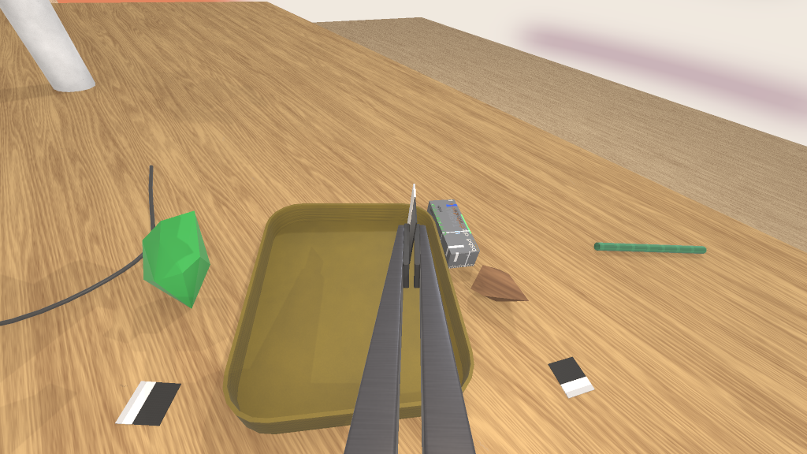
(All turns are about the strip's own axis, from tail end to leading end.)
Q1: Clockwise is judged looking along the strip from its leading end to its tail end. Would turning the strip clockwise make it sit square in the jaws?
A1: Yes

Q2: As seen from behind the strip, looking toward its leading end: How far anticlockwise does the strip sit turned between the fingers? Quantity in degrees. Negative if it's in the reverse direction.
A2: -6

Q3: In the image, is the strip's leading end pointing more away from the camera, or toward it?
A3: Away

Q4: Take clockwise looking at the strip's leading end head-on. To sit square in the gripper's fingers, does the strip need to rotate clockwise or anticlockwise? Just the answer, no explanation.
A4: Clockwise

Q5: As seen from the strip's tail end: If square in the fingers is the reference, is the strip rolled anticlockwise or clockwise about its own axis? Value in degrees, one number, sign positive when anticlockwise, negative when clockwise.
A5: -6
